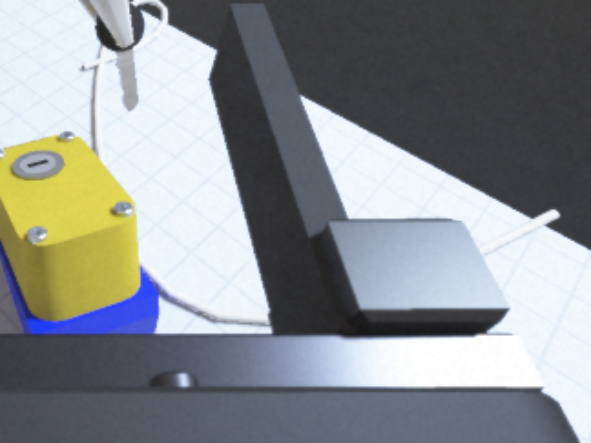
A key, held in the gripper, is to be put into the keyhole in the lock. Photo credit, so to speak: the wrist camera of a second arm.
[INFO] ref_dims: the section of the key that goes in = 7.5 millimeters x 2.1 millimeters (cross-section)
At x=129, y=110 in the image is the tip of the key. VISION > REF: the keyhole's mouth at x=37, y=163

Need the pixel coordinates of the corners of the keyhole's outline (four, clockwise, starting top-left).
x=26, y=164, x=47, y=159, x=49, y=162, x=28, y=167
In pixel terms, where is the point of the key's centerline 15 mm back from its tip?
x=125, y=73
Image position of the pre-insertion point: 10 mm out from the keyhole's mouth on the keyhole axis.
x=34, y=140
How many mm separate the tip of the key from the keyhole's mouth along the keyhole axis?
10.0 mm
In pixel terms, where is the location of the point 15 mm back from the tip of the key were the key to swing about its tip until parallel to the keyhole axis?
x=127, y=74
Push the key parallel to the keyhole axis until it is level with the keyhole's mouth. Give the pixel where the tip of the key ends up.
x=131, y=132
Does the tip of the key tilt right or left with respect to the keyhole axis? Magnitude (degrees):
2° right
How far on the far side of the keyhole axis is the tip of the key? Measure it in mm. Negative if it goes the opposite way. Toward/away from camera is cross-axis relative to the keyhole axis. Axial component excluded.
17.3
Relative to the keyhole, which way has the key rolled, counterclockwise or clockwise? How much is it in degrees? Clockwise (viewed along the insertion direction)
Hard to tell from this view: probably between 9° clockwise and 32° counterclockwise. I'd look again from closer, or from another side.
